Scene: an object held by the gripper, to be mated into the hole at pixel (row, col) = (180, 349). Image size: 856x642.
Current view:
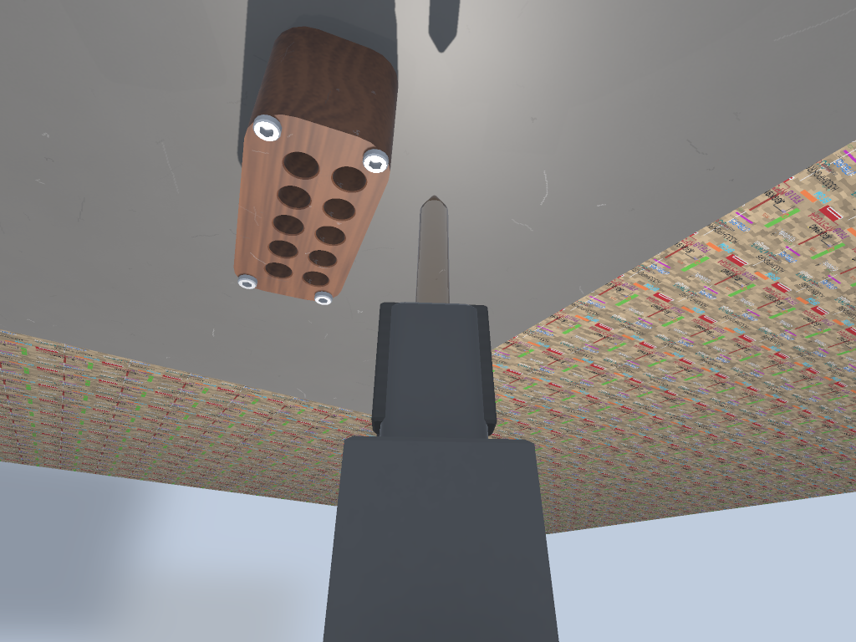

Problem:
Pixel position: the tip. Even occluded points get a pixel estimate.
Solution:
(434,198)
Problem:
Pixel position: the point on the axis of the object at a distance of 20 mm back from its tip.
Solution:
(433,239)
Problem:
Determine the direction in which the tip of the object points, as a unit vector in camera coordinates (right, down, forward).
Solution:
[0.01, -0.71, 0.70]
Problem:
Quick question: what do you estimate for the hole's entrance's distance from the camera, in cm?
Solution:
15.2 cm
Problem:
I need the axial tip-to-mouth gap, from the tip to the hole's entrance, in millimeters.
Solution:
1.5
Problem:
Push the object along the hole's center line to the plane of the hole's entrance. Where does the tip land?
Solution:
(434,194)
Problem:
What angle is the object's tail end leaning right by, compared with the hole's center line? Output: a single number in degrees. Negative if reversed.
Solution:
-1
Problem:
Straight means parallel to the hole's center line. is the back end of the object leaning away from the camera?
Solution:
no
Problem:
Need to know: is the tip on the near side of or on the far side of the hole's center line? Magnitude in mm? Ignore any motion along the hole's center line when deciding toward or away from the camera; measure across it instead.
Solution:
2.0 mm to the far side
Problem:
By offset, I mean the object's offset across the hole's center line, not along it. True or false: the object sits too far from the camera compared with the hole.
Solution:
True
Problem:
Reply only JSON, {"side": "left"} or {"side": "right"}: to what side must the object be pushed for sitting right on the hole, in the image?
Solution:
{"side": "left"}
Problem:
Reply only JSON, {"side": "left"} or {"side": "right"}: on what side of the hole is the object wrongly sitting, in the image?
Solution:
{"side": "right"}
